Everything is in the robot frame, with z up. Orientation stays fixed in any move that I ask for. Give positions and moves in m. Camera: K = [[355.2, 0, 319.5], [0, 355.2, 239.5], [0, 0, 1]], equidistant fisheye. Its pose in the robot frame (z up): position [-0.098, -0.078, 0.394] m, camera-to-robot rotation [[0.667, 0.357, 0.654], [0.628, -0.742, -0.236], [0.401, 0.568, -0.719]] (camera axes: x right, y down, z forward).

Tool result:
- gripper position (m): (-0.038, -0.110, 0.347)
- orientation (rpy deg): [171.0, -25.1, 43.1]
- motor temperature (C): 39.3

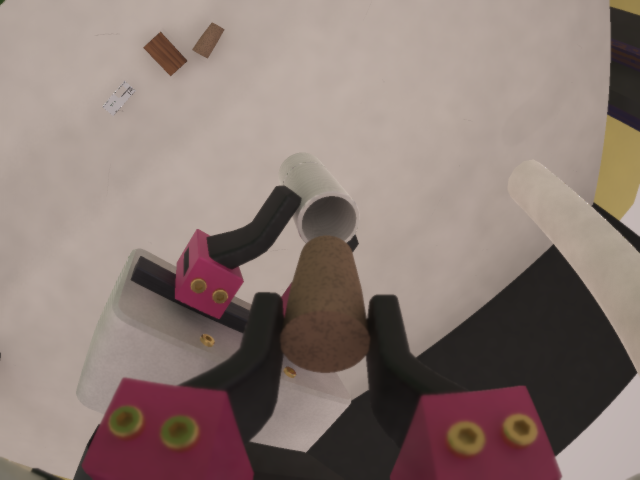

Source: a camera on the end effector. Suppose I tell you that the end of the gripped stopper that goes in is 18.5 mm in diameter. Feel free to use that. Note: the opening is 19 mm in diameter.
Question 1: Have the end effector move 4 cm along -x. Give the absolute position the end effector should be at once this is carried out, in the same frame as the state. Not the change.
(-0.078, -0.110, 0.347)

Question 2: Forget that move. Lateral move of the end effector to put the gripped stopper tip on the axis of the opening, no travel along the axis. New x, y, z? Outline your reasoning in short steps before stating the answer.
Now at (-0.038, -0.110, 0.347)
Move by (0.002, 0.006, 0.000)
x: -0.038 + 0.002 = -0.036
y: -0.110 + 0.006 = -0.104
z: 0.347 + 0.000 = 0.347
Final answer: (-0.036, -0.104, 0.347)
